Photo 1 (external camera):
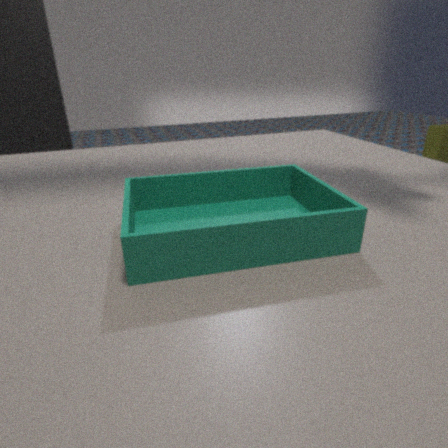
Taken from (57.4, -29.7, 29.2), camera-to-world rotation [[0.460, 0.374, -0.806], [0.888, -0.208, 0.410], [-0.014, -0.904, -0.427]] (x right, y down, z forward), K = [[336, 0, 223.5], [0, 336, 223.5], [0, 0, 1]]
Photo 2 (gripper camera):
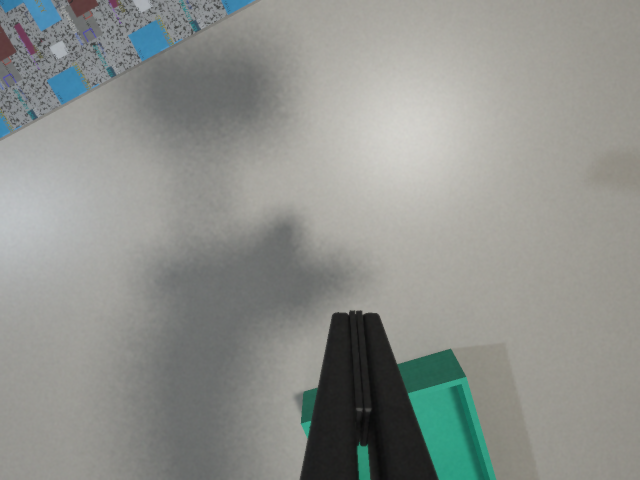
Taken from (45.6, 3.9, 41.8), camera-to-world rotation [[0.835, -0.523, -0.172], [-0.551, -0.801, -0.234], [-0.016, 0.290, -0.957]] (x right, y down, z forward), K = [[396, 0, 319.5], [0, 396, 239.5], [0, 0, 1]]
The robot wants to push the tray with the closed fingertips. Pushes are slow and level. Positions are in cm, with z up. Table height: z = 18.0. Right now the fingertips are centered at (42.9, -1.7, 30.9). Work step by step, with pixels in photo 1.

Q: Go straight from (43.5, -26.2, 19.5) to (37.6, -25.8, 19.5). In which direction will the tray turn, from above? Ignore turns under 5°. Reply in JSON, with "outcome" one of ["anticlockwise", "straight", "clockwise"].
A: Center of mass: (230, 218)
Path: (161, 280) to (139, 232)
Looking along the push, its line passes 6.7 cm left of the center of mass.
Pushing on the left turns it clockwise.
Answer: {"outcome": "clockwise"}
